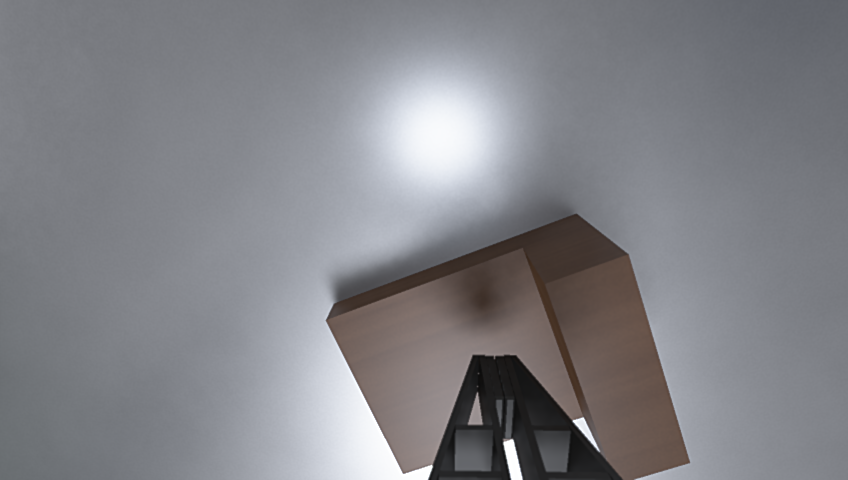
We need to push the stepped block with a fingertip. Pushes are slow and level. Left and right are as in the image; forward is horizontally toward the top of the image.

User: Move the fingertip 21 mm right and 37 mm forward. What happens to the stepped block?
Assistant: It slides, and turns clockwise by about 20° (seen from above).

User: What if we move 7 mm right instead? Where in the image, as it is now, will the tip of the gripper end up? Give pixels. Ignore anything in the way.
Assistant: (519, 373)

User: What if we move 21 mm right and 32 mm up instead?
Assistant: (620, 462)

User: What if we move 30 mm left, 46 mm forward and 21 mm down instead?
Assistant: (384, 188)
